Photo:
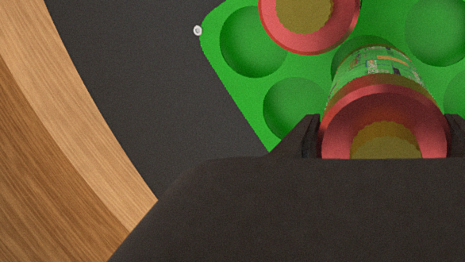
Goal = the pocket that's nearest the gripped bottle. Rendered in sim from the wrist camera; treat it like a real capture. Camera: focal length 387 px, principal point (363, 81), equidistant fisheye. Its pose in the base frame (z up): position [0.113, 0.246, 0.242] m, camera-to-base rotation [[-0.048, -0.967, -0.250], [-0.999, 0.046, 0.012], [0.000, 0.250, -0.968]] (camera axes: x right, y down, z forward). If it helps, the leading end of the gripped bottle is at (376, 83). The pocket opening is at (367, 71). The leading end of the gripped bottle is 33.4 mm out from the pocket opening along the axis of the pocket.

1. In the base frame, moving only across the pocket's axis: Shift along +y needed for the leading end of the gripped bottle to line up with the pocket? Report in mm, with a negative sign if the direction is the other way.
4.1
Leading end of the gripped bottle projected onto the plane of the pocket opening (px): (374, 69)

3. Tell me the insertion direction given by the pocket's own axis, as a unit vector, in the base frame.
[0.00, 0.00, -1.00]
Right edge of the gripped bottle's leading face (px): (413, 83)
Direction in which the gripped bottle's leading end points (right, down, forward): [0.00, -0.25, 0.97]
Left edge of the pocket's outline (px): (330, 71)

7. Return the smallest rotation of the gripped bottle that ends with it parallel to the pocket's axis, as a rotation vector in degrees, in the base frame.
[0, 0, 0]
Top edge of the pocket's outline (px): (367, 34)

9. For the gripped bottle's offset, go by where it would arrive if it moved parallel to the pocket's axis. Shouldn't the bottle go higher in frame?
No

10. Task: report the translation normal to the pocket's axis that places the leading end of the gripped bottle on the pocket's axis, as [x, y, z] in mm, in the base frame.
[-1.2, 4.1, 0.0]
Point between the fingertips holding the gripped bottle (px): (382, 130)
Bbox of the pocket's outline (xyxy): [330, 35, 404, 106]
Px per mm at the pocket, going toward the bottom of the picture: 1.6

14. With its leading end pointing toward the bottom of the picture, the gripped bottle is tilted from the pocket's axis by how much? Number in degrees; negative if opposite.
0
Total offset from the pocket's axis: 4.3 mm
